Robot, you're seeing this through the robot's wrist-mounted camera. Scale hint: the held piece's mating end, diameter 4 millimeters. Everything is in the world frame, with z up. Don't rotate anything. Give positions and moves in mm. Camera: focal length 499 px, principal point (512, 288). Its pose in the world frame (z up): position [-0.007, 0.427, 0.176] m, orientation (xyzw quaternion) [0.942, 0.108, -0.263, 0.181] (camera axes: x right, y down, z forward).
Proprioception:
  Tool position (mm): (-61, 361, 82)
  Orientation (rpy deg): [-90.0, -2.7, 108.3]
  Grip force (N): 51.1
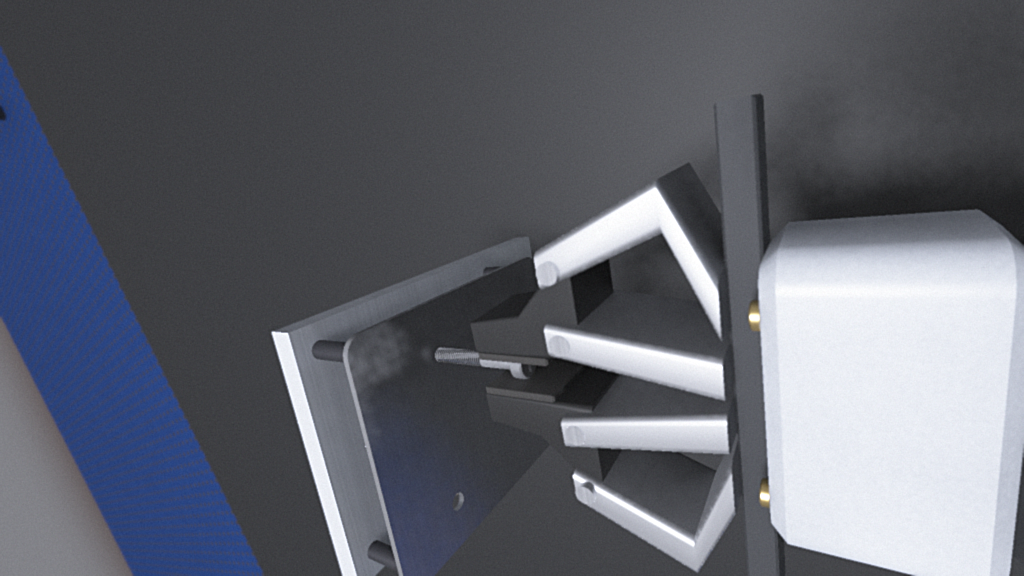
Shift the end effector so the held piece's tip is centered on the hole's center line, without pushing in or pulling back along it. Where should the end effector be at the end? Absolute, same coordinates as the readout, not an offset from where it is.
(-47, 319, 85)
